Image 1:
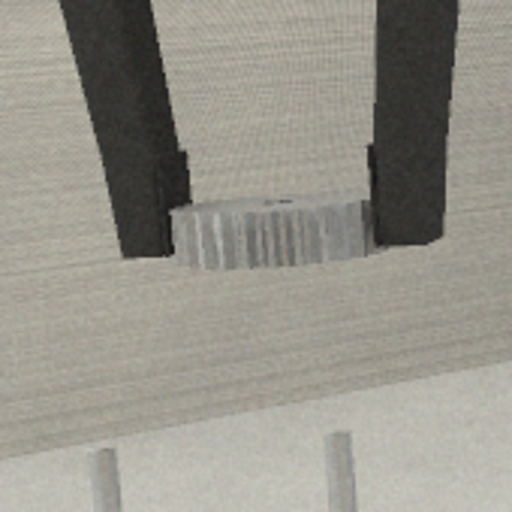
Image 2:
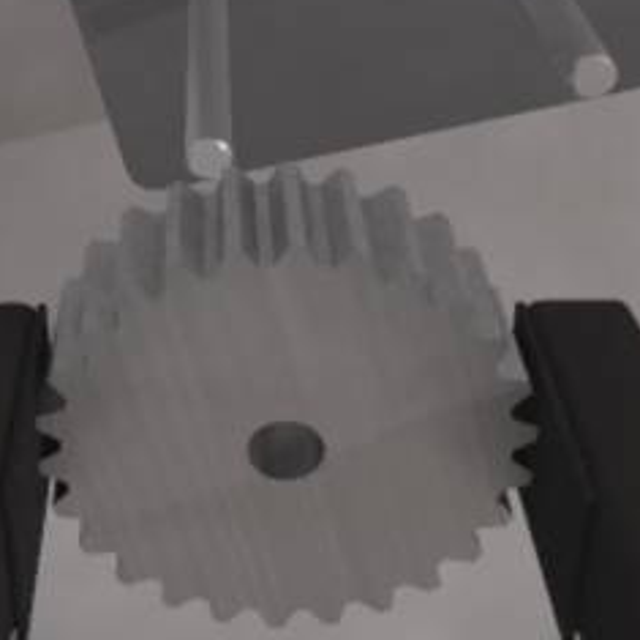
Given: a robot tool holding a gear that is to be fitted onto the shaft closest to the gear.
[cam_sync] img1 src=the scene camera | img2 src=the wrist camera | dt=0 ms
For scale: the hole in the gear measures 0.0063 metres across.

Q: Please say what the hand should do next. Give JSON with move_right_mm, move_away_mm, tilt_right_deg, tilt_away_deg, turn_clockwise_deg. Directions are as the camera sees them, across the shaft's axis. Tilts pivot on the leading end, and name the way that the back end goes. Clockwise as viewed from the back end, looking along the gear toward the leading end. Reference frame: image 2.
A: {"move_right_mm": -6.1, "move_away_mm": 4.9, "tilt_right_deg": 0, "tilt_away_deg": 0, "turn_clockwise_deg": 0}
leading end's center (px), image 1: (283, 255)
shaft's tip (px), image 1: (336, 430)
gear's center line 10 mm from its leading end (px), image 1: (278, 202)
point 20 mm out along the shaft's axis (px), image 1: (327, 327)
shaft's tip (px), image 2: (208, 160)
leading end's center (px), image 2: (277, 353)
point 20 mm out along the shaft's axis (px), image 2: (210, 282)
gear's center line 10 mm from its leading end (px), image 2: (285, 450)
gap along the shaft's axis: 34.5 mm
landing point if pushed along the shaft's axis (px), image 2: (259, 123)
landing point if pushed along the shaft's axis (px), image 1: (299, 436)

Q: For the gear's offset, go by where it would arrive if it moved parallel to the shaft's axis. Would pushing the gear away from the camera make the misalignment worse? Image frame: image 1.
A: No

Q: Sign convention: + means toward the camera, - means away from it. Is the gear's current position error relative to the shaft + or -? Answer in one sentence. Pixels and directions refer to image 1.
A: The error is +.
